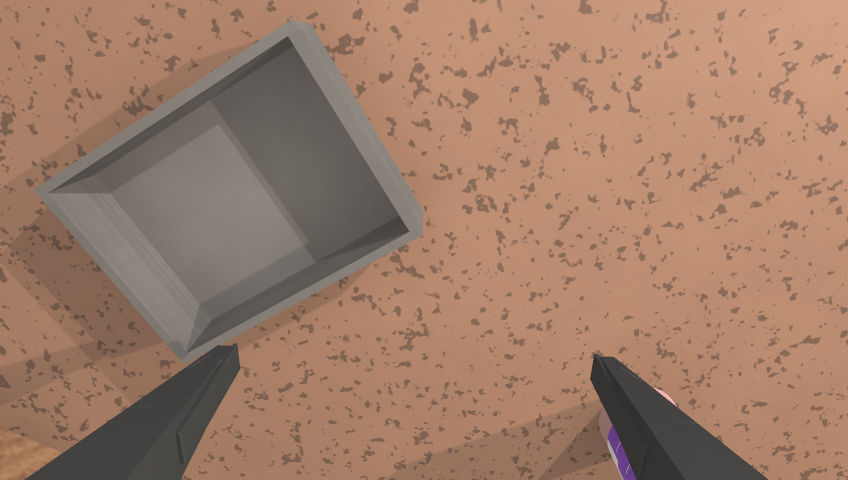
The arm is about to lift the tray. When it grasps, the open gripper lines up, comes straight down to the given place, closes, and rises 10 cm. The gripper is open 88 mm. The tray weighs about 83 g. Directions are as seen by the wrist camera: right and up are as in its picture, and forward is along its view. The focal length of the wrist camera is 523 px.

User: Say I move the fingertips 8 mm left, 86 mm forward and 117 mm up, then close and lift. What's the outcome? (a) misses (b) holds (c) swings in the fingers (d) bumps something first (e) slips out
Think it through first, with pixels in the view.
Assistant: Open fingertips: (293, 26) and (505, 33)
Their height above the table: 8 mm
Way in: a finger hits the tray at (273, 31).
Answer: d

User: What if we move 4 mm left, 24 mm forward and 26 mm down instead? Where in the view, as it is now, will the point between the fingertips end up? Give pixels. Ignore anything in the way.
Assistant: (404, 430)

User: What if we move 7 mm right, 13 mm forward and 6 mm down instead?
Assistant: (440, 371)

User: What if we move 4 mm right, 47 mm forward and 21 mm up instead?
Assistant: (428, 266)
